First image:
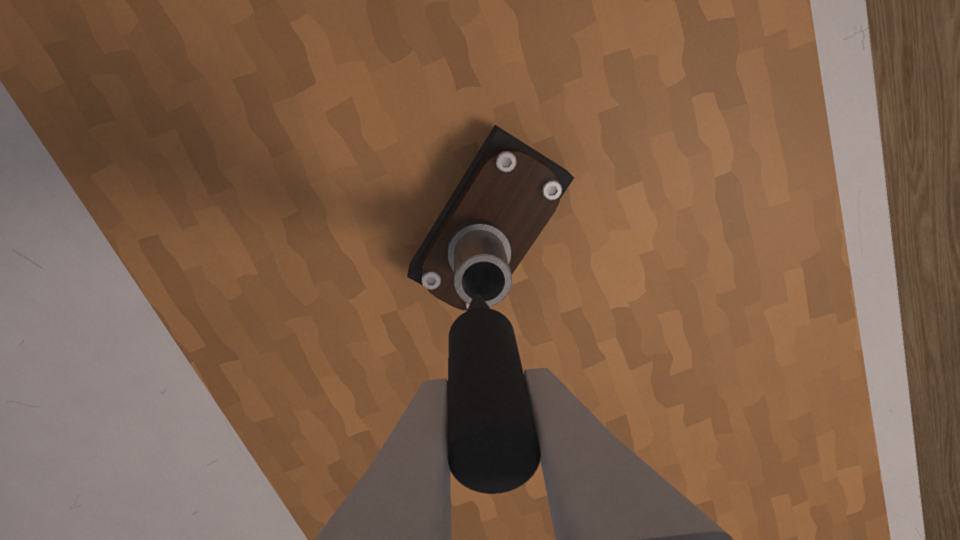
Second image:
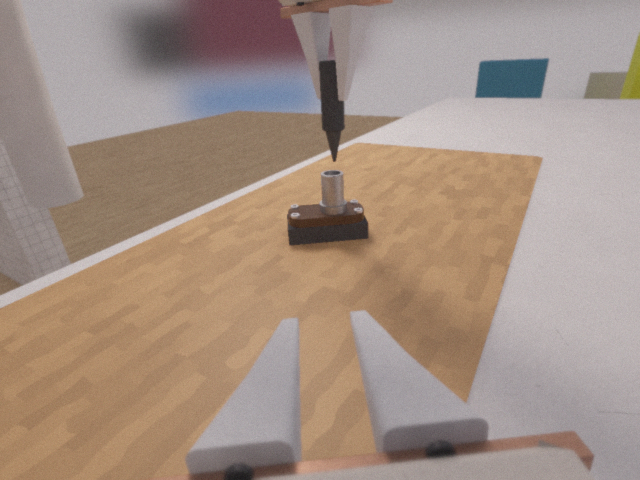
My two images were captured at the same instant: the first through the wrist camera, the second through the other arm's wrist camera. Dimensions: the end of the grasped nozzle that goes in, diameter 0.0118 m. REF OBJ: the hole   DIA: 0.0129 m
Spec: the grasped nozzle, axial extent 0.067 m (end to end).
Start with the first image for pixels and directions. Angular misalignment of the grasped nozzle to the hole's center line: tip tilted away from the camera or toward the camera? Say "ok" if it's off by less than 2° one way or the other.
ok
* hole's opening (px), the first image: (483, 281)
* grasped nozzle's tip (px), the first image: (477, 297)
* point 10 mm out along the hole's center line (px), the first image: (485, 295)
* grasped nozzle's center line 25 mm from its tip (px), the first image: (481, 340)
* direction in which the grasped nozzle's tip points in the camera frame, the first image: [-0.05, -0.35, 0.93]
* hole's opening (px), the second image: (332, 173)
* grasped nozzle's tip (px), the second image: (334, 161)
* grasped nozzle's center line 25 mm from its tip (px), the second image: (333, 126)
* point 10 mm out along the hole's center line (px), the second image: (331, 159)
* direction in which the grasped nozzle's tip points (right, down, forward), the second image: [0.05, 0.89, 0.45]
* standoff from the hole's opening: 9 mm
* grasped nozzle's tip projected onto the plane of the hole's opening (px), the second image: (334, 173)
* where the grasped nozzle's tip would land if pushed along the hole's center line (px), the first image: (475, 284)
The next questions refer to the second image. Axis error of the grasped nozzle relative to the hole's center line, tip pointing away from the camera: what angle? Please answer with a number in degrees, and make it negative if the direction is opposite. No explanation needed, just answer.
0
